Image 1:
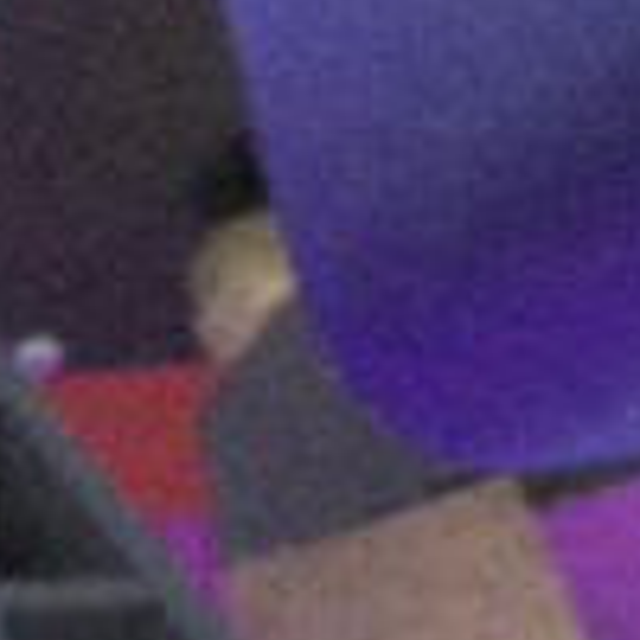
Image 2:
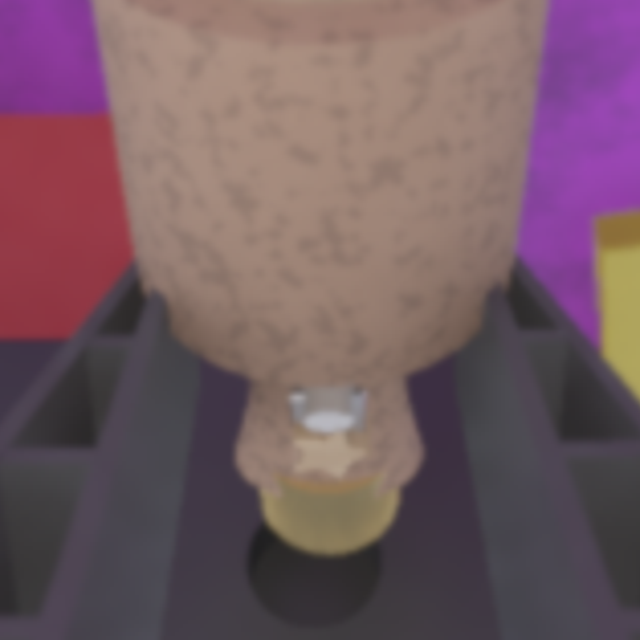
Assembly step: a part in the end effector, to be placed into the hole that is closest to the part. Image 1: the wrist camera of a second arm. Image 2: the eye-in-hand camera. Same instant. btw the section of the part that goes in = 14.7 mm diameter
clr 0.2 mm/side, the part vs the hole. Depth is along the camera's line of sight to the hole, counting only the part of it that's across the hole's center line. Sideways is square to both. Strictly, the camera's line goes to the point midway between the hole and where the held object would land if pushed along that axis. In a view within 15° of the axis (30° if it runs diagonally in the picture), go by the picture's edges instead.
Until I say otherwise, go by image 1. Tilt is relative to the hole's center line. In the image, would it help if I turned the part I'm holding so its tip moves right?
No

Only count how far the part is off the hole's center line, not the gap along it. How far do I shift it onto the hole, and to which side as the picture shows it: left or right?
4.0 mm to the right

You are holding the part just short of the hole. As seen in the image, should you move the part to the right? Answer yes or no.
Yes

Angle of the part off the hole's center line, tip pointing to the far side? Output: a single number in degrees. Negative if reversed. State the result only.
-7

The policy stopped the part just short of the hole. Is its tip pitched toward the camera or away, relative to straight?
Its tip is pitched toward the camera.

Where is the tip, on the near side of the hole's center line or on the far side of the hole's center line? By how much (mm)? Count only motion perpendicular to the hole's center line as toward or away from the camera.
far side, 2.2 mm

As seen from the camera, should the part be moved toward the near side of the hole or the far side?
near
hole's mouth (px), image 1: [249, 180]
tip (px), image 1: [249, 252]
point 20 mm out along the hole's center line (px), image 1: [320, 302]
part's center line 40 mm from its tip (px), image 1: [377, 558]
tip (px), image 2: [329, 496]
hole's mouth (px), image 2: [314, 561]
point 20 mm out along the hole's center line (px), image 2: [311, 480]
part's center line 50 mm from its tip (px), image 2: [323, 134]
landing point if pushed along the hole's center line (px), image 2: [330, 524]
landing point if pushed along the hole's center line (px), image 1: [225, 209]

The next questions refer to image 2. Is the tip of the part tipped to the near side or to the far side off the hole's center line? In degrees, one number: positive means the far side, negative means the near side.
-9
